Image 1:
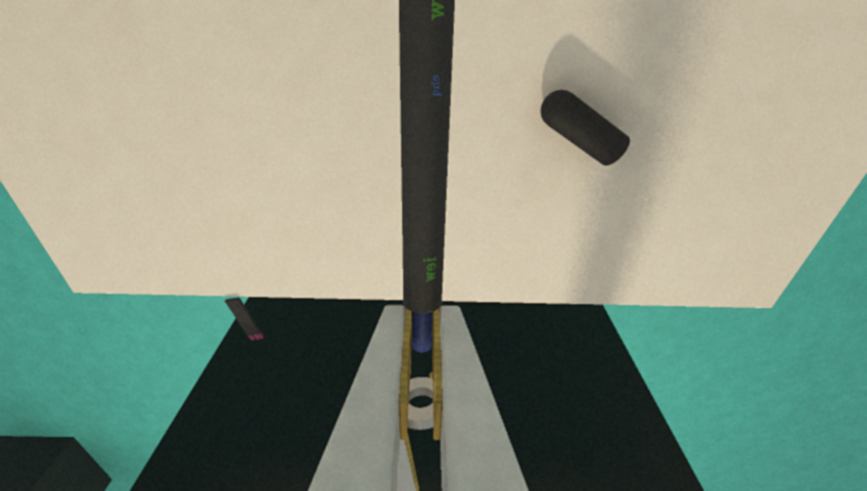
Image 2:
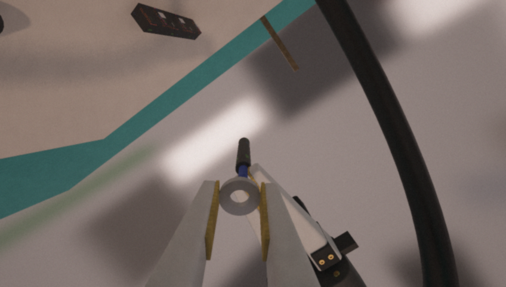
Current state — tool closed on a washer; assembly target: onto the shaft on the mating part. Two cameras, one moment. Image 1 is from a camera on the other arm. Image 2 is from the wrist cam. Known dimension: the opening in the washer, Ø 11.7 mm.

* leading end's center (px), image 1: [421, 397]
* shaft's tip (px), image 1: [421, 346]
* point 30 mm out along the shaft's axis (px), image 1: [421, 403]
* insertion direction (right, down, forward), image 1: [0.02, -0.89, -0.46]
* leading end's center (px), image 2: [239, 194]
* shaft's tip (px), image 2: [243, 178]
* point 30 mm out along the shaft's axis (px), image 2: [242, 198]
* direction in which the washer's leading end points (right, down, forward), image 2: [-0.05, -0.36, 0.93]
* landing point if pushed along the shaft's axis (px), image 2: [240, 175]
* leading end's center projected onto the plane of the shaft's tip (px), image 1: [421, 341]
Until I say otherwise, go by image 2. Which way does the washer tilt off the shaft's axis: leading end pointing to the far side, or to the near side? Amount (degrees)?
near side, 7 deg
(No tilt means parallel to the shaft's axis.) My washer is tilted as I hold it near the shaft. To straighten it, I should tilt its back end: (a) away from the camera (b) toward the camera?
b
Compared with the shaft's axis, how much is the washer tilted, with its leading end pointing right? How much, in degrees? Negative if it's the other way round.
-2
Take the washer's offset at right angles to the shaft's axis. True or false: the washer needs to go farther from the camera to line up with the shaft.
True
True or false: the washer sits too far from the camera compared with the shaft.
False
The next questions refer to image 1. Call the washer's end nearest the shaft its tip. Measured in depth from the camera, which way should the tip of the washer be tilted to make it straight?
Toward the camera
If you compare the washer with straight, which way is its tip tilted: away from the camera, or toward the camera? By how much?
Away from the camera, 6 degrees
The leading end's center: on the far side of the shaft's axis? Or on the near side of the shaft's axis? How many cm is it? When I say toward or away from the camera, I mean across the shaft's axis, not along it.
far side, 0.30 cm
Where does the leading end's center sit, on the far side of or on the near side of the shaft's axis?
far side
